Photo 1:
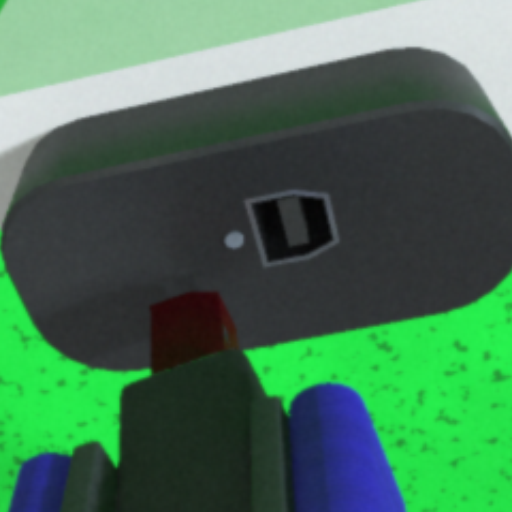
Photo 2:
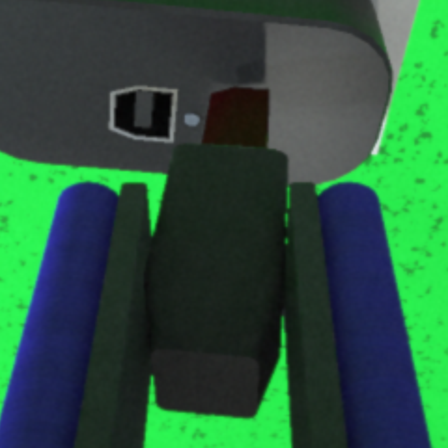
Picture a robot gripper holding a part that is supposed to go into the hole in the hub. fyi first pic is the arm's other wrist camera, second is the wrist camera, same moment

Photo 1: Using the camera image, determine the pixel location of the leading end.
[195, 318]

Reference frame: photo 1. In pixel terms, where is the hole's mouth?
[294, 226]

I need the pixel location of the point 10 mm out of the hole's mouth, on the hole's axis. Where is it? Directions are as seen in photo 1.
[302, 289]

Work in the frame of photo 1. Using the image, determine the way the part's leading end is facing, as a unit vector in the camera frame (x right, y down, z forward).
[-0.10, -0.49, 0.87]

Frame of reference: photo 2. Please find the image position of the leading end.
[240, 110]

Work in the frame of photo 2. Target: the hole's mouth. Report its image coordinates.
[142, 113]

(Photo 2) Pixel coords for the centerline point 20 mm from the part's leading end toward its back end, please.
[222, 246]

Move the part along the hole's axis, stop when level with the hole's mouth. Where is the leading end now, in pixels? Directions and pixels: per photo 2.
[240, 87]

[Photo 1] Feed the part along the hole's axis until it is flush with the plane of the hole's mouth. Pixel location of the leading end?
[196, 290]

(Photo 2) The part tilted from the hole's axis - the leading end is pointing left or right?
right

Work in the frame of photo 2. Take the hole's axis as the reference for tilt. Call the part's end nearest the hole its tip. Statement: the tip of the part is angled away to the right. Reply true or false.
true

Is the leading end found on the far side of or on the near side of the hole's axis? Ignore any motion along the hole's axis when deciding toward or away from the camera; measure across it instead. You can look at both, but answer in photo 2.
near side

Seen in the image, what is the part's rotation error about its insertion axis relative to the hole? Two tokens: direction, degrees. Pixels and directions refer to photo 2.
anticlockwise 6

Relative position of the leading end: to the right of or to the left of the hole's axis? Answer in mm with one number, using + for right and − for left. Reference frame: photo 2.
12.5

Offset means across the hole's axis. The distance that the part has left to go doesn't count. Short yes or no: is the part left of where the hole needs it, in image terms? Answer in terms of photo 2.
No
